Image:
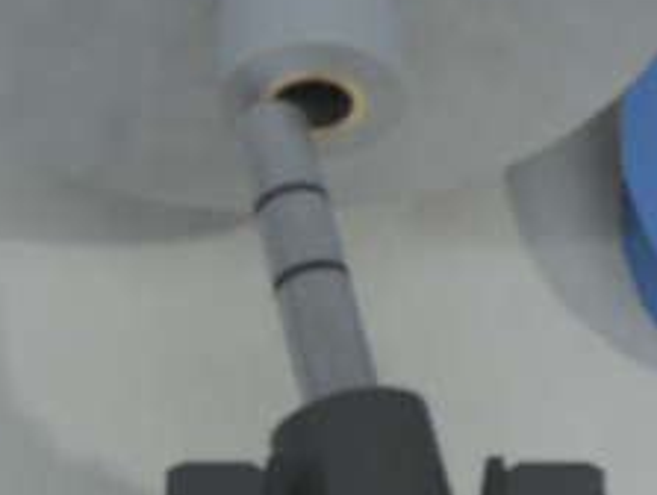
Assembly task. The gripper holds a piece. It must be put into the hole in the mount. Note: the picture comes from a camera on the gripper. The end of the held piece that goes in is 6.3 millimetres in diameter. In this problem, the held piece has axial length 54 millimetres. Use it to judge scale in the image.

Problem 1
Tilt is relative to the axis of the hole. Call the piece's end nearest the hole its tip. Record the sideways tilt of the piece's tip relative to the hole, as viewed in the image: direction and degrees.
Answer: Left, 11°
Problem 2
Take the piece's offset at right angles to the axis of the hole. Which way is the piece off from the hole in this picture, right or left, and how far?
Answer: Left, 3.8 mm
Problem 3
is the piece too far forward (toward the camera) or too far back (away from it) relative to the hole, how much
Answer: too far back, 0.8 mm
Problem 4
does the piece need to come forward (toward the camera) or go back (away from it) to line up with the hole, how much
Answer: forward, 0.8 mm
